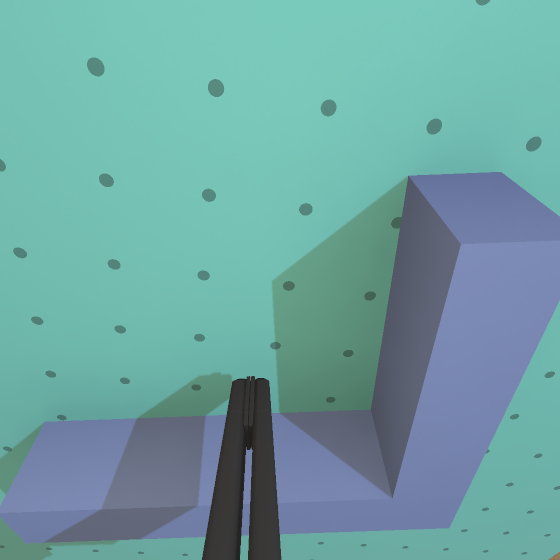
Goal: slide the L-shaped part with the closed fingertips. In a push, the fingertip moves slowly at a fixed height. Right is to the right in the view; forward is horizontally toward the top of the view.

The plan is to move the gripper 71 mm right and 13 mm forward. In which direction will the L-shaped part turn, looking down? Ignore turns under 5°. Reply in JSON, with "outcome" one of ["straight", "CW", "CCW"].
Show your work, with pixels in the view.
The push goes from [252, 388] to [478, 357].
In the view, it goes mostly right.
The center of mass is at [302, 434]. Projected to the push's height, it's at [301, 422].
The push's line passes above the center of mass.
Pushing right, above the center of mass, turns it clockwise.
Answer: {"outcome": "CW"}

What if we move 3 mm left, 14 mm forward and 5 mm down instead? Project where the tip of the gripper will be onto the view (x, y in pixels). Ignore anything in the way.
[242, 347]

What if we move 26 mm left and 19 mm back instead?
[179, 424]

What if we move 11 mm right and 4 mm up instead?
[286, 397]
